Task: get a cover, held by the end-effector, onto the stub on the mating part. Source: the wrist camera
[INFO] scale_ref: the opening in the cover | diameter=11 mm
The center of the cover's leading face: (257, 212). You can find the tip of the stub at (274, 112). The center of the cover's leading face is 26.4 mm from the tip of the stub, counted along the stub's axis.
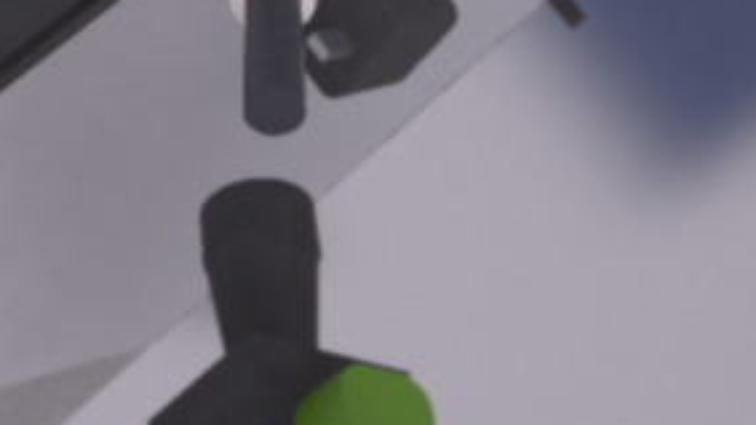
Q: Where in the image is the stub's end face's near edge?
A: (274, 87)
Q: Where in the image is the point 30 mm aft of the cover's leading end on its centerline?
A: (277, 406)
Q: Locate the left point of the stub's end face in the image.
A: (242, 112)
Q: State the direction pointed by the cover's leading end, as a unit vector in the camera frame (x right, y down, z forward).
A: [-0.10, -0.83, 0.55]
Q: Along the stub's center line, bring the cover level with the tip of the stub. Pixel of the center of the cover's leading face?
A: (257, 89)
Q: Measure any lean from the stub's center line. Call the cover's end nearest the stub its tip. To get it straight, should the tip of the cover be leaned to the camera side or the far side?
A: Lean it 7.3° to the far side.
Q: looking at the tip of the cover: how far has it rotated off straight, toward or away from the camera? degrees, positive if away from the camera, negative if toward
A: -7.3°
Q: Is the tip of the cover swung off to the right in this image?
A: No.
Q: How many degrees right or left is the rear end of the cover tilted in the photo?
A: 4.8° right.
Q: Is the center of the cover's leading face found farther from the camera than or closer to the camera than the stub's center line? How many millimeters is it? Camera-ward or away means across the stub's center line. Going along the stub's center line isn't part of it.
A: closer, 4.5 mm
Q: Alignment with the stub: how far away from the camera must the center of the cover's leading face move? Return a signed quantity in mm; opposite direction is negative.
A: 4.5
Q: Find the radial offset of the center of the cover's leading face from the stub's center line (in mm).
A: 5.2 mm
